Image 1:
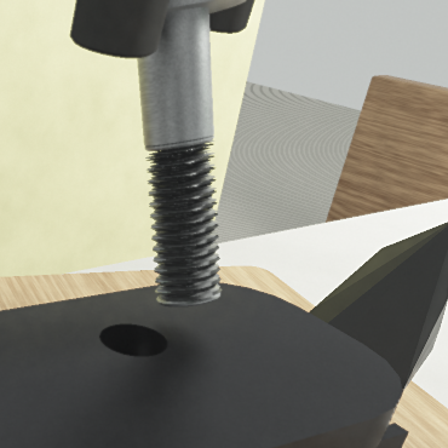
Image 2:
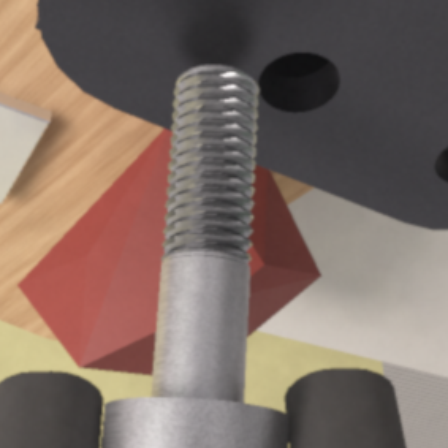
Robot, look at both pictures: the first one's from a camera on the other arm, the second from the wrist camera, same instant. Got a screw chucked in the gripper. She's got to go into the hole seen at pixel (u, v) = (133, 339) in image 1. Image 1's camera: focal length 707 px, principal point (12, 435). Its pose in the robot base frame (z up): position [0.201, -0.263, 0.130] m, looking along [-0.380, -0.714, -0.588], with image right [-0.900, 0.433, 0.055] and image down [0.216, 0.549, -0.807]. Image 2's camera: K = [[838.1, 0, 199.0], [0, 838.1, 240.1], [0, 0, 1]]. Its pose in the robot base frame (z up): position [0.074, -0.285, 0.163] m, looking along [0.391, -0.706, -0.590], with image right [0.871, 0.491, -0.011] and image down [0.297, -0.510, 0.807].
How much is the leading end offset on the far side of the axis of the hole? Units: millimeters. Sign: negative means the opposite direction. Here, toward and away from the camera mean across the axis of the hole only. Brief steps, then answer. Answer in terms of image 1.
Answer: Image 1: leading end at (188, 298), hole at (133, 339)
Image 2: leading end at (217, 84), hole at (298, 83)
Let g be the gap along the axis, d the offset away from image 1's camera, and s the offset to the right in image 1
s ≈ 8.3 mm
In image 1 it looks 8.9 mm out along the axis: 0.89 g + 0.46 d - 0.02 s = 8.9
In image 2 it looks -11.5 mm across the axis (right is positive): -0.98 d - 0.2 s = -11.5
Solving: g = 5.0 mm, d = 10.0 mm
Final answer: 10.0
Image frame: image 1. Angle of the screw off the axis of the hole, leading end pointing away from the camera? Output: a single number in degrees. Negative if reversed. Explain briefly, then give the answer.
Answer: If it were straight, the screw would be seen about 67° from end-on
It's seen about 76° from end-on
Its tail end leans 76 - 67 = 9° away from the camera, so its leading end points toward the camera
Final answer: -9
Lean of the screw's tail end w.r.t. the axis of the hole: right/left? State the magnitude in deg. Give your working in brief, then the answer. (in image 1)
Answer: Leading end at (188, 298)
30 mm back along its center line: (177, 123)
If it were straight, that would be at (226, 125)
The difference has a component of 48.3 px left
At about 6.22 px/mm, that's 48.3 / 6.22 = 7.8 mm
Its tail end leans asin(7.8 / 30) = 15° that way, so its leading end points right
Final answer: left, 15°
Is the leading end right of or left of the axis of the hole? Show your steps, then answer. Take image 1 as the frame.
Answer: Leading end at (188, 298), hole at (133, 339)
Gap along the axis ≈ 5.0 mm
Pushed straight in, it lands at (183, 323)
Its miss has a component of 45.6 px right
Scale that way ≈ 5.51 px/mm
Offset = 45.6 / 5.51 = 8.3 mm
Final answer: right
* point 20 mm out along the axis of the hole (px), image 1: (152, 230)
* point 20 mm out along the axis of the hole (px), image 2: (307, 186)
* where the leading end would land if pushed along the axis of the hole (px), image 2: (216, 61)
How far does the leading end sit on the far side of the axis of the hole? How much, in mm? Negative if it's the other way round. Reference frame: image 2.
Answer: -5.4
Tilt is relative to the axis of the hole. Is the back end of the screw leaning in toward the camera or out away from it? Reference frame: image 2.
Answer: away
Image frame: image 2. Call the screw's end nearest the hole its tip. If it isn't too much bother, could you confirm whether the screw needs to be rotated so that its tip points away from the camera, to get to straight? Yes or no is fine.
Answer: Yes
